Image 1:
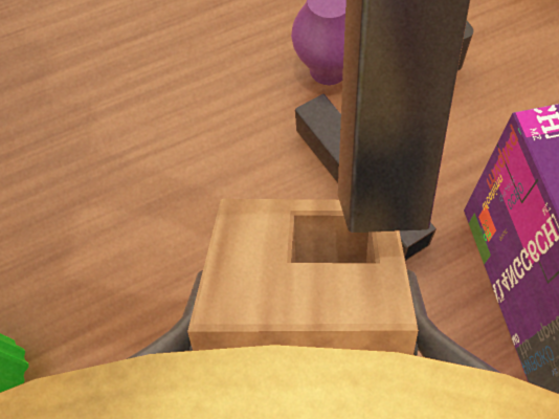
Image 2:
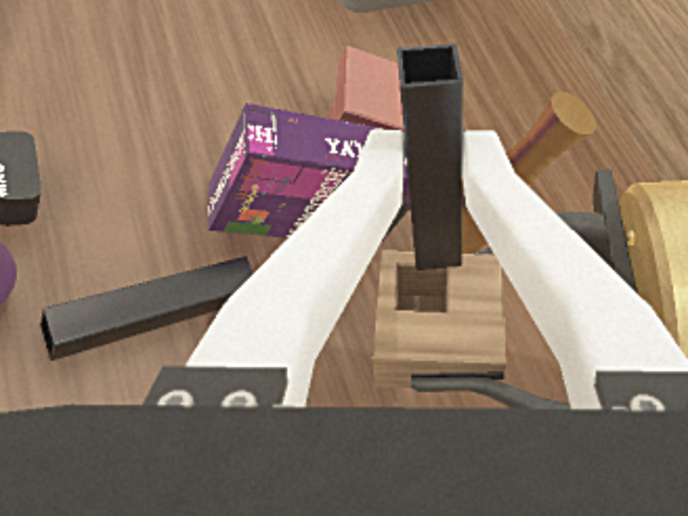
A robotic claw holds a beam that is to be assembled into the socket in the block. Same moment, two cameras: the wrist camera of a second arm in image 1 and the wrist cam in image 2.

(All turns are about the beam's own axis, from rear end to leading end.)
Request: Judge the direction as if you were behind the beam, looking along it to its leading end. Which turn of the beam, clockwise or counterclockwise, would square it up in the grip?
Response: Clockwise
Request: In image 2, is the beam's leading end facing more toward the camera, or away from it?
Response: Away
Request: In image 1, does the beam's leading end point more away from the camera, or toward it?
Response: Away
